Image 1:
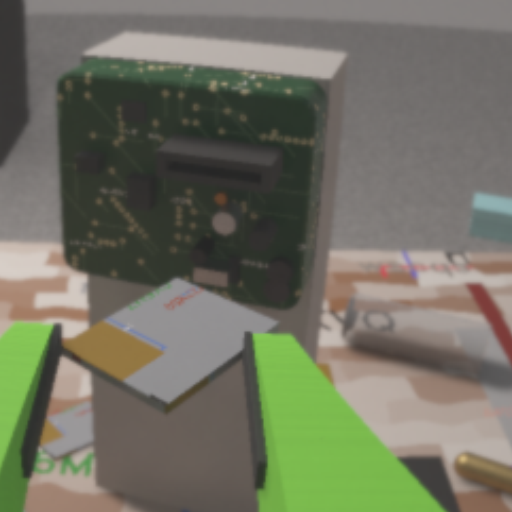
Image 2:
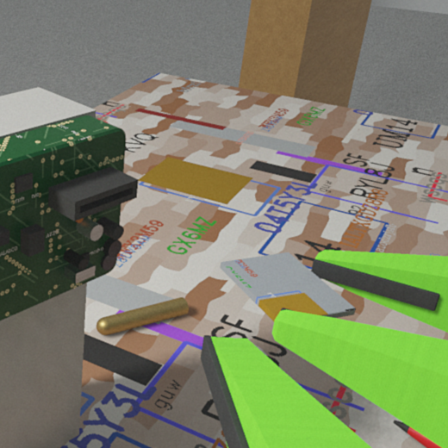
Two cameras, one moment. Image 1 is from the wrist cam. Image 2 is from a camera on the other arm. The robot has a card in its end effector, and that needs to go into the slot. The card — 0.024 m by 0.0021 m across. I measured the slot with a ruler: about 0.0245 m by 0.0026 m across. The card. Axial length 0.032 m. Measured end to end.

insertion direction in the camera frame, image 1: [0.36, -0.38, 0.85]
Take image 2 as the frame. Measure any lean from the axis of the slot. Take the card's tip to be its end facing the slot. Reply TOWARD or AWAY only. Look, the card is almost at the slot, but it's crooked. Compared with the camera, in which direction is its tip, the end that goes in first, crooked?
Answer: AWAY
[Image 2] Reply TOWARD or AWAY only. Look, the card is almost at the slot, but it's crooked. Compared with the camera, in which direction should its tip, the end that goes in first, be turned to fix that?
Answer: TOWARD
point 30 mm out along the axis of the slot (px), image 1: (171, 219)
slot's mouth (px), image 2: (107, 199)
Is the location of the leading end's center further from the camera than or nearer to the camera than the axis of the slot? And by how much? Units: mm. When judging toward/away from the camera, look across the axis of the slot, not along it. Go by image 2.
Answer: further, 18.4 mm
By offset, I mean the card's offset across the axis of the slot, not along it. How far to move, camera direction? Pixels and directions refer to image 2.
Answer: 18.4 mm toward the camera.
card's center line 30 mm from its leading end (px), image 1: (118, 373)
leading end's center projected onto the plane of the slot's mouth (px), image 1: (281, 207)
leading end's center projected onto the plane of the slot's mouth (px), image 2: (142, 203)
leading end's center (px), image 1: (226, 303)
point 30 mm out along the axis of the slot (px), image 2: (173, 234)
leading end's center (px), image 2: (254, 259)
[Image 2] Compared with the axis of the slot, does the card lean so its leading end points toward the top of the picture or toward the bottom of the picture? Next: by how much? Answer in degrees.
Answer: up, 12°
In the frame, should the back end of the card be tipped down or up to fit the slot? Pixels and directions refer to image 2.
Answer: up
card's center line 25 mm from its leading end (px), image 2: (303, 304)
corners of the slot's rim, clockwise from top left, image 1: (164, 160), (261, 173), (261, 183), (164, 170)
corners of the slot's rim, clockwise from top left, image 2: (80, 206), (133, 187), (132, 193), (79, 213)
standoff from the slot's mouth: 48.3 mm
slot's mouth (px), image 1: (212, 171)
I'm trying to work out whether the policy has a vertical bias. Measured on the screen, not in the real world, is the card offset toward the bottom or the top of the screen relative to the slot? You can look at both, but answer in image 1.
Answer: Bottom
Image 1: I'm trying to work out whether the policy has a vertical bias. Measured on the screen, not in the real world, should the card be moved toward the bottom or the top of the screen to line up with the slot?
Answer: Top
